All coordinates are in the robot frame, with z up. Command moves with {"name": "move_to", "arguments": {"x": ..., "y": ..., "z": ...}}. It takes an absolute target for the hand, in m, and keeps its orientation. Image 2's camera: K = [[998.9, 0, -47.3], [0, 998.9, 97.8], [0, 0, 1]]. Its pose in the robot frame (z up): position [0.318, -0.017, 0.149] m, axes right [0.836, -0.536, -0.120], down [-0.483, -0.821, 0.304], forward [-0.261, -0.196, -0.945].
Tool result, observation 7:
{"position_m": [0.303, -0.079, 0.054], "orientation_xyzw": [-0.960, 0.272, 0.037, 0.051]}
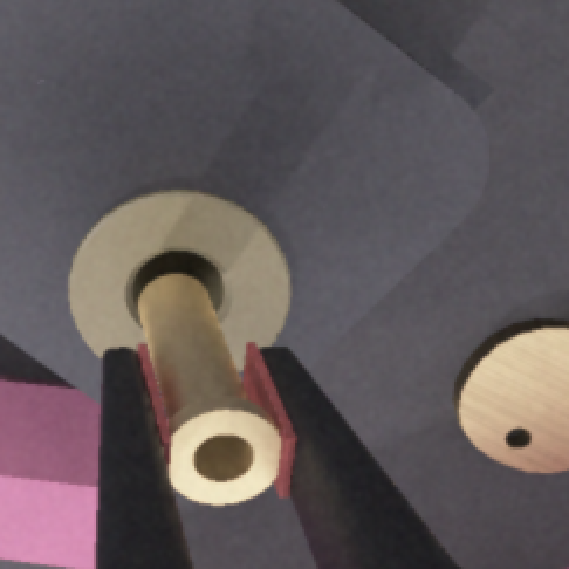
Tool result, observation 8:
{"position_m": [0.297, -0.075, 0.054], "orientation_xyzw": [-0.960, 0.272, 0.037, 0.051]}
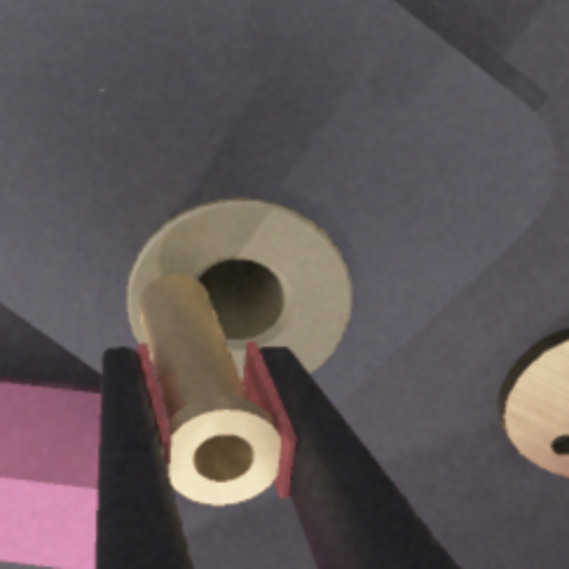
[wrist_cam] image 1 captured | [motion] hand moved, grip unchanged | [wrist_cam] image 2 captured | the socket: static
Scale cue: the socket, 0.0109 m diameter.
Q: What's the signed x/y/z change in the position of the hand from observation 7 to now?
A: [-0.006, 0.004, 0.000]

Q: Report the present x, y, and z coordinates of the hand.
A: [0.297, -0.075, 0.054]

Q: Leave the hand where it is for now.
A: {"name": "move_to", "arguments": {"x": 0.297, "y": -0.075, "z": 0.054}}
